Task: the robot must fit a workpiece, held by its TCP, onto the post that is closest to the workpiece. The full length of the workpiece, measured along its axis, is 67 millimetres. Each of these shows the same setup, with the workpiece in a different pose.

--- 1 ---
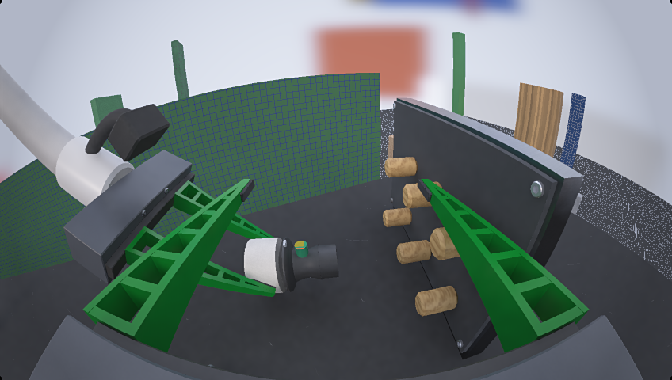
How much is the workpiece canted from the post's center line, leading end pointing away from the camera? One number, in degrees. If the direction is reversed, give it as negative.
1
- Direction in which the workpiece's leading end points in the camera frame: [0.99, -0.09, 0.04]

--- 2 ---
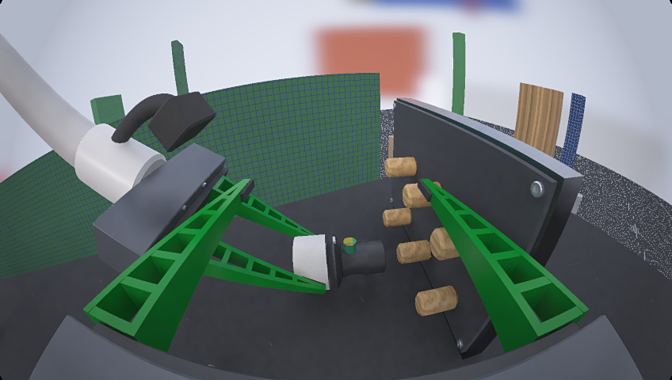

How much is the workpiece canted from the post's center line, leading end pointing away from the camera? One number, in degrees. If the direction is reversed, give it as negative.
0
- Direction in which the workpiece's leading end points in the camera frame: [1.00, -0.08, 0.03]

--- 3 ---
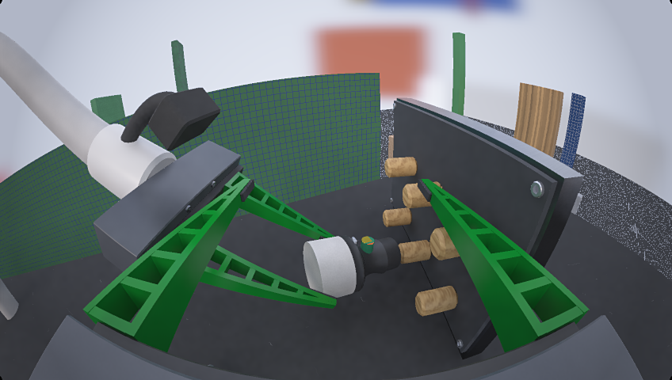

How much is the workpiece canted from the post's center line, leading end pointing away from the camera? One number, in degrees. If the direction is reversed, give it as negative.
19
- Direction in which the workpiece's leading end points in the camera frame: [0.92, -0.10, 0.38]

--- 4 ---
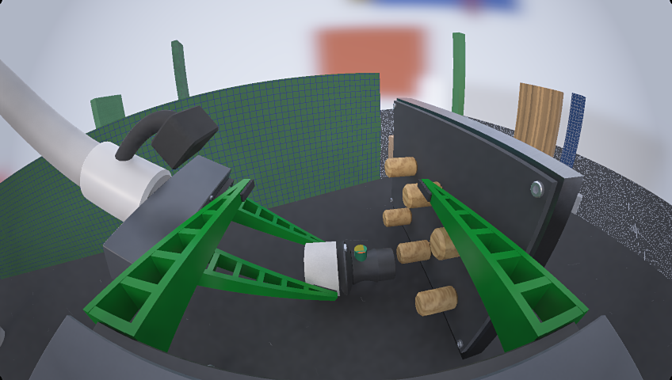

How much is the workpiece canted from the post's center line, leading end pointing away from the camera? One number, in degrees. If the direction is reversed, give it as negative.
-1
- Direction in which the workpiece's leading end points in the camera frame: [1.00, -0.07, 0.01]

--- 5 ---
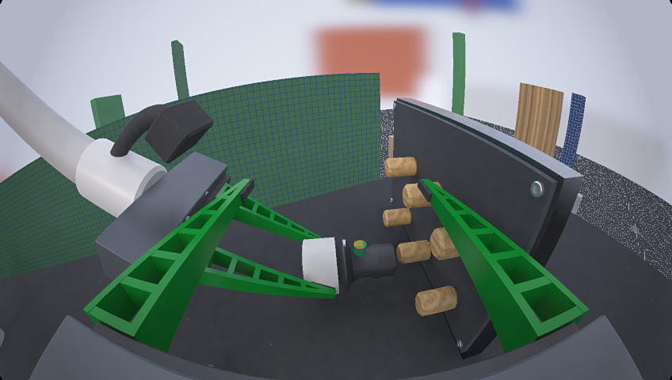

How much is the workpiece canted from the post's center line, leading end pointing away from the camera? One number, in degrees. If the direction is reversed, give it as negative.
0
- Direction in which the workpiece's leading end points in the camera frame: [1.00, -0.08, 0.03]

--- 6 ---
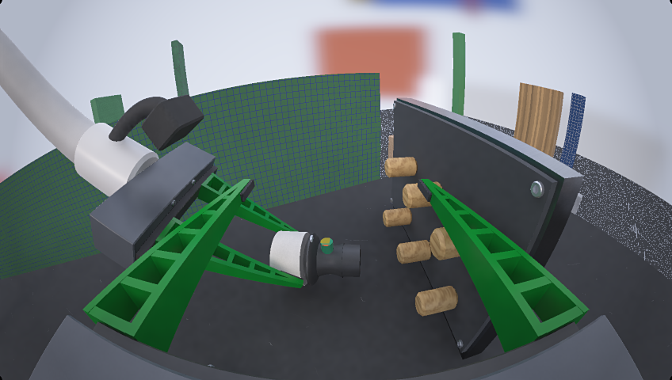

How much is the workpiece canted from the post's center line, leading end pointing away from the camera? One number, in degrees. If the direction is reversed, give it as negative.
-7
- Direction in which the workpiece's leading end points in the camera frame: [0.99, 0.00, -0.12]

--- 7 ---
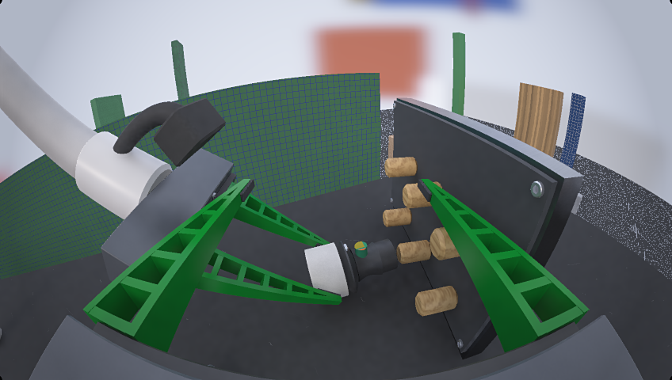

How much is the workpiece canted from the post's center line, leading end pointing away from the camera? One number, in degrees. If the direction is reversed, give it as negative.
4
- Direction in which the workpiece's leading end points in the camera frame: [0.96, -0.23, 0.14]

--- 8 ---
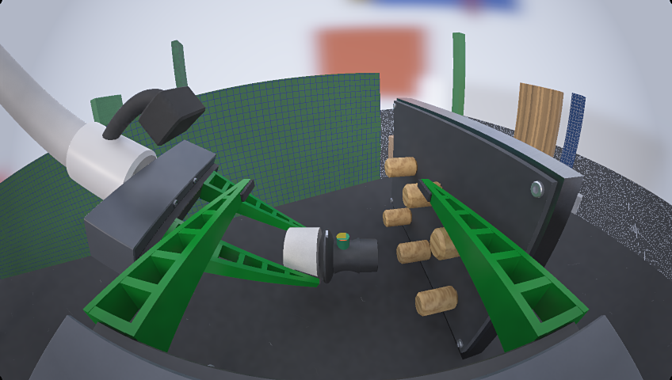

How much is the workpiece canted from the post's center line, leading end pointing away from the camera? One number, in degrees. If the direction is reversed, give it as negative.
-3
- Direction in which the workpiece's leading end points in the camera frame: [1.00, -0.02, -0.05]
